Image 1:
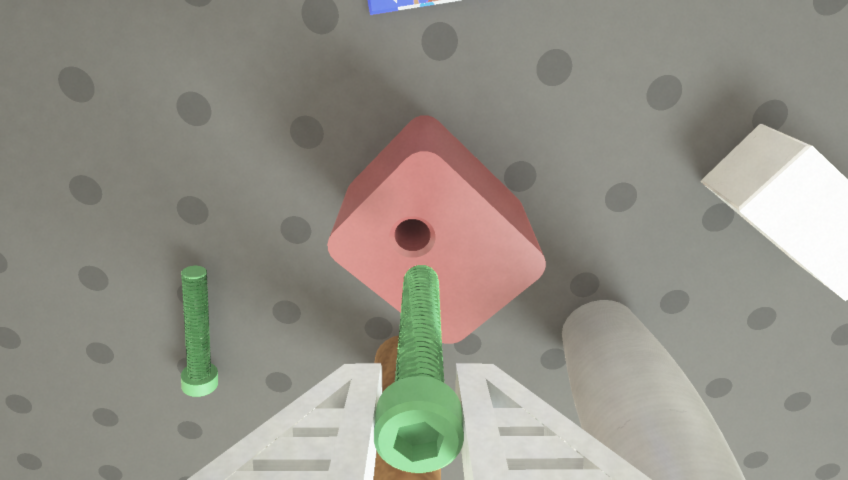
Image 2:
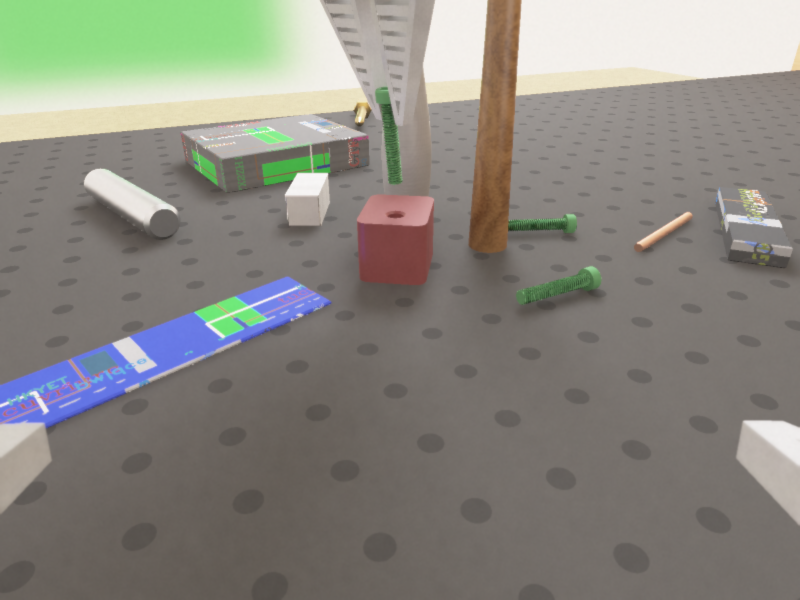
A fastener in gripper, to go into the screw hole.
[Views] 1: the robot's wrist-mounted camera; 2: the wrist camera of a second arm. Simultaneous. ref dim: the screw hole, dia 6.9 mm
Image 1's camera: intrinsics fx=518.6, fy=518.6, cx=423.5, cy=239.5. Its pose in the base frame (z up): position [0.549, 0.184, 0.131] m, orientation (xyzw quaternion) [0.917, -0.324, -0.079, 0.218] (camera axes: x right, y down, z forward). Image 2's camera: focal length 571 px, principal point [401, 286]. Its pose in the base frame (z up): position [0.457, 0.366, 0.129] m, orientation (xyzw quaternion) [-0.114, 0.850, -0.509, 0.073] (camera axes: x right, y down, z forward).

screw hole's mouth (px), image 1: [412, 237]
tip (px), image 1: [421, 280]
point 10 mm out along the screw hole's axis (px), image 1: [410, 263]
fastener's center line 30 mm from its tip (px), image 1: [419, 396]
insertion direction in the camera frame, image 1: [0.00, -0.45, 0.89]
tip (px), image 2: [395, 182]
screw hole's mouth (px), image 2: [395, 214]
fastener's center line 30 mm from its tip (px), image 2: [388, 107]
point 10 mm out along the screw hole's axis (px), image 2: [395, 191]
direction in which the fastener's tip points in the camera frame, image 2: [0.08, 0.85, 0.51]
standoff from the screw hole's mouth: 13.1 mm
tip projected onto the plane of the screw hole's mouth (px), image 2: [395, 212]
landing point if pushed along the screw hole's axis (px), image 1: [421, 244]

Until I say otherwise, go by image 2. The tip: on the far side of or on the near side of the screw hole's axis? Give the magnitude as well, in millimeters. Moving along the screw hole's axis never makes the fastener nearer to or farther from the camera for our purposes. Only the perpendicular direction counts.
far side, 2.3 mm

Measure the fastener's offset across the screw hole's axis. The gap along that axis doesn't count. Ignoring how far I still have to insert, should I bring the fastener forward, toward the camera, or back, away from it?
I should bring it forward.

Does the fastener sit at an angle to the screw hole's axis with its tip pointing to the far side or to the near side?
far side

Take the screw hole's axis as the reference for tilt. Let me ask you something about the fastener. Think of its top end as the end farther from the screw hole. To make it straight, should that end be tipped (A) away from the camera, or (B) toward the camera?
A

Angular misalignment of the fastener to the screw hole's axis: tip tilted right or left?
right

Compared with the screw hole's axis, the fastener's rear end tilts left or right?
left

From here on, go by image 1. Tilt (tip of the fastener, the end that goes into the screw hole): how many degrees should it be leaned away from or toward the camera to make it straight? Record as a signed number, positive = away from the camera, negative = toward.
-5°

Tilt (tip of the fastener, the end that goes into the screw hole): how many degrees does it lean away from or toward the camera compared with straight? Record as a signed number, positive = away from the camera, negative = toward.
5°

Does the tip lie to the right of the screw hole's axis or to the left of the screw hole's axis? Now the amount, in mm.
right, 1.8 mm
